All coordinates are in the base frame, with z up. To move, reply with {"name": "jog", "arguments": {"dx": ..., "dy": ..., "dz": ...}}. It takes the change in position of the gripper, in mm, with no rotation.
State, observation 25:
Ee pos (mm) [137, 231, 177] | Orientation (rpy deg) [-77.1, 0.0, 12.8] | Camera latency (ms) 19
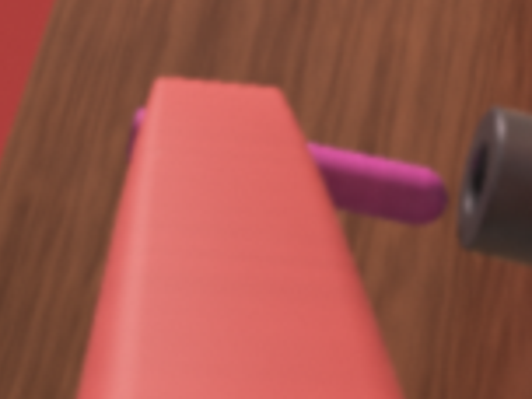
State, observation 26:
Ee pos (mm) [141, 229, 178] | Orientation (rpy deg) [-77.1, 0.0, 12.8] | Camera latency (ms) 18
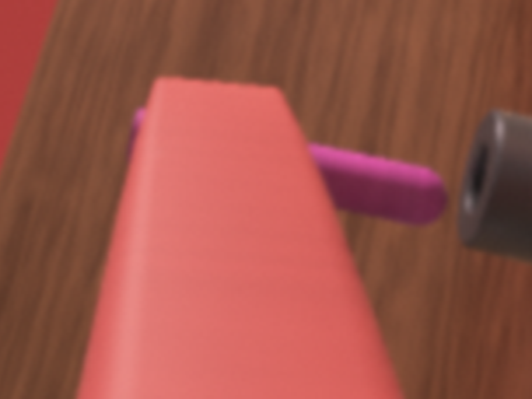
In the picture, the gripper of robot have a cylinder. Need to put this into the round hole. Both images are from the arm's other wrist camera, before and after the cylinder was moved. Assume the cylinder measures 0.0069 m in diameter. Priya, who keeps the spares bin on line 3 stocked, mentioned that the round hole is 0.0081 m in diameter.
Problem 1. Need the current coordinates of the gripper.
[141, 229, 178]
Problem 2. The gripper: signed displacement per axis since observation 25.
[4, -2, 1]
